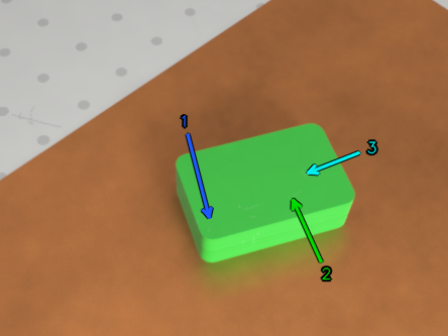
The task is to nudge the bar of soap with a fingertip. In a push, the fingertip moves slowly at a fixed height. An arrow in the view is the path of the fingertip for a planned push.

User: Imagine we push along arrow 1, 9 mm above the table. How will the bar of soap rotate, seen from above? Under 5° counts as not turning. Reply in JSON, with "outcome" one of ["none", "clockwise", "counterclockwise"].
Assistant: {"outcome": "counterclockwise"}
